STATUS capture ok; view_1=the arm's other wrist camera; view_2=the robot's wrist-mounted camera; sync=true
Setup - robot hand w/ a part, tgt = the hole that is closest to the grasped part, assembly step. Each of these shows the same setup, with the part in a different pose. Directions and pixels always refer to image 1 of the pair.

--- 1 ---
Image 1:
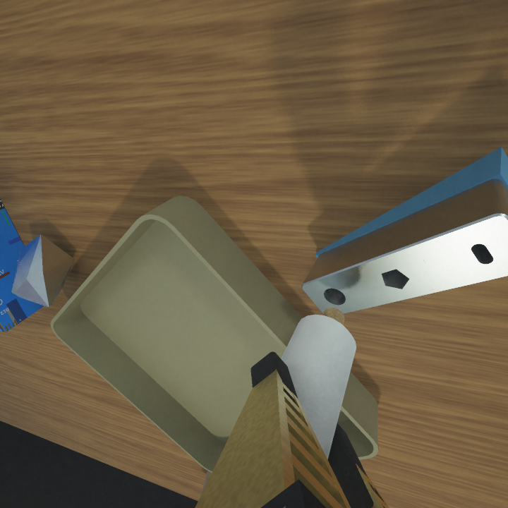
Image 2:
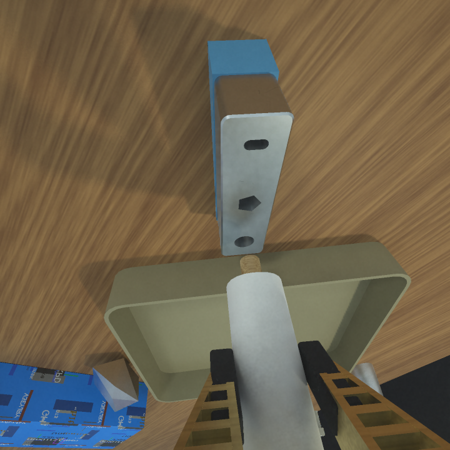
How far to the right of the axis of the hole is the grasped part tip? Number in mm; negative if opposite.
2.8

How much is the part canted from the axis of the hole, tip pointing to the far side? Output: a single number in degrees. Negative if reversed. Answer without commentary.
5

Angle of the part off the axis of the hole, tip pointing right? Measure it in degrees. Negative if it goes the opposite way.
-2

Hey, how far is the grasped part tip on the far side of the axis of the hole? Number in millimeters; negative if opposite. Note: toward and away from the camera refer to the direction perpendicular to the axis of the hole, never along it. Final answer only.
-3.2
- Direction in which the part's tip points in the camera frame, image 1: [0.44, -0.53, 0.72]

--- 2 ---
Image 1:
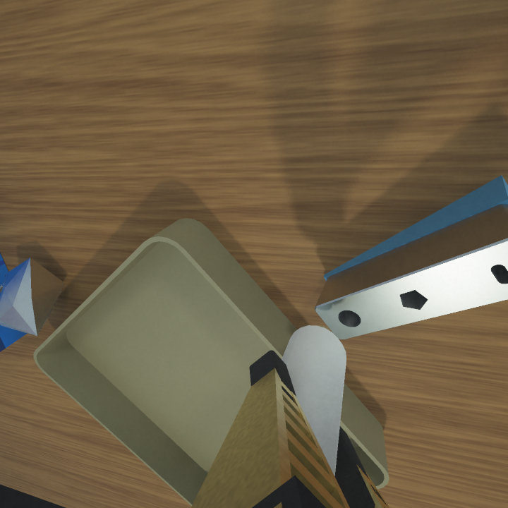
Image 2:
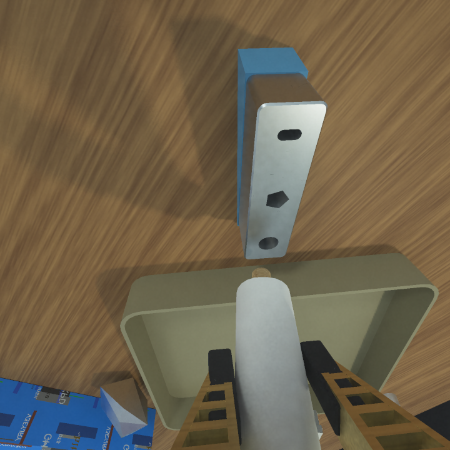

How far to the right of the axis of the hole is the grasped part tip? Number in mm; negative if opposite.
-8.9

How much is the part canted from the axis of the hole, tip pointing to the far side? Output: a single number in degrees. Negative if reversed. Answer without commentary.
15

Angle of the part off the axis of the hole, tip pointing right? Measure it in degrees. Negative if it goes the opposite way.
-4

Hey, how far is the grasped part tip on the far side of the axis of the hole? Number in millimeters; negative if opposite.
2.5
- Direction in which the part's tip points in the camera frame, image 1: [0.34, -0.30, 0.89]

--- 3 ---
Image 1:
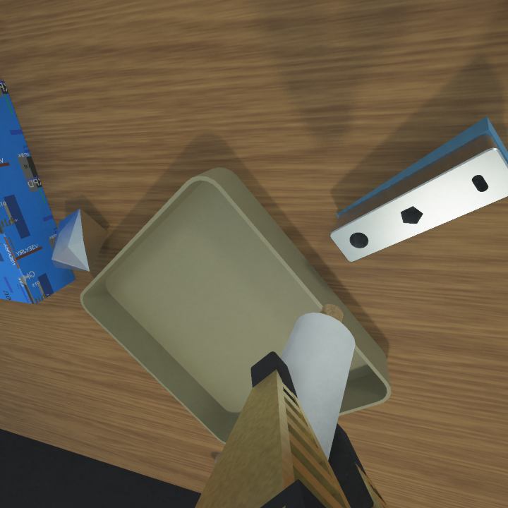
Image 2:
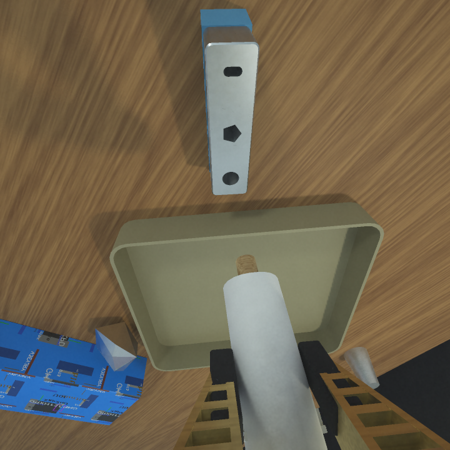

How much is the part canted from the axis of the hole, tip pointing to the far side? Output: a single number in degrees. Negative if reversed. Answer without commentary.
-2

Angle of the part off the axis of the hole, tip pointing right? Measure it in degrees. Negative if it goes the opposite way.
-1

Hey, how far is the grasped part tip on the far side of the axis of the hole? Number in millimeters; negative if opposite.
1.4
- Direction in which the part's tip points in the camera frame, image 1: [0.42, -0.57, 0.70]
